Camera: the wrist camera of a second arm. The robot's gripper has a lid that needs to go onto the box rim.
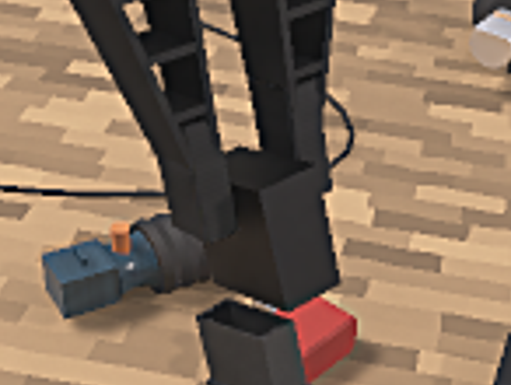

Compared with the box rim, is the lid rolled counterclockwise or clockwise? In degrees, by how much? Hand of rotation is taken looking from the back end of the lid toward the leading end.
Clockwise, 6 degrees

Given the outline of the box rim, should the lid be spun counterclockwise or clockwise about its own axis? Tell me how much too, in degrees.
Counterclockwise, 6 degrees

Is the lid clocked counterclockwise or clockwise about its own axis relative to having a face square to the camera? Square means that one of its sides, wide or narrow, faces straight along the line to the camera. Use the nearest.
Counterclockwise

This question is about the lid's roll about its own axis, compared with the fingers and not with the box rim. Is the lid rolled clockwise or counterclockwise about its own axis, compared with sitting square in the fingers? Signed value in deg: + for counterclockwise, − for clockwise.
4

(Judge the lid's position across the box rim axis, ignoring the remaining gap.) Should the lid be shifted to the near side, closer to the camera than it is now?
Yes
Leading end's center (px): [276, 284]
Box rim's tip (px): [243, 318]
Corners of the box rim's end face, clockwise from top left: [195, 316], [226, 297], [294, 319], [262, 340]
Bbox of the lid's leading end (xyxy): [213, 257, 341, 314]
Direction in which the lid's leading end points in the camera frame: [0.19, 0.87, 0.46]
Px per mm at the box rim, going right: 4.4
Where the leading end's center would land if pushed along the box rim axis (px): [278, 298]
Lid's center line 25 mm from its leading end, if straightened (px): [255, 183]
